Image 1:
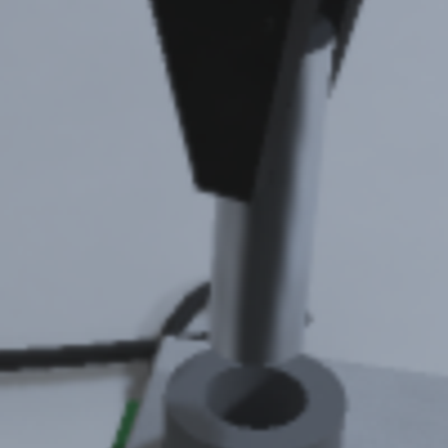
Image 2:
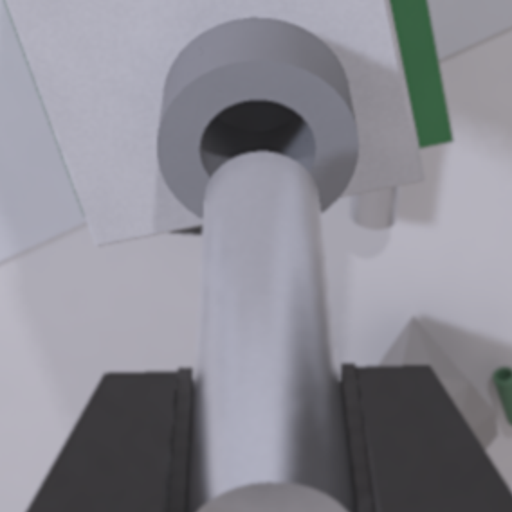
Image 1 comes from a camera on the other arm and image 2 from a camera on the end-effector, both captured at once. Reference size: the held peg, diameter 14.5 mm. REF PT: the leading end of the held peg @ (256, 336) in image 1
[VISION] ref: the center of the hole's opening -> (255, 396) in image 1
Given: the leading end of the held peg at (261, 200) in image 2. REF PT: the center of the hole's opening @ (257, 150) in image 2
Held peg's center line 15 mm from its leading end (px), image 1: (262, 251)
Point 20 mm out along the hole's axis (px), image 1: (264, 287)
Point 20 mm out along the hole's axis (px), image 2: (260, 239)
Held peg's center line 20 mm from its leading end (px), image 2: (264, 305)
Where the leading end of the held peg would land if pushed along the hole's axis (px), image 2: (260, 153)
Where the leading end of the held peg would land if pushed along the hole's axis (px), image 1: (251, 397)
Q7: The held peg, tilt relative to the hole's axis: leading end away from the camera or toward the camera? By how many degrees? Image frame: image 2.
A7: 0 deg
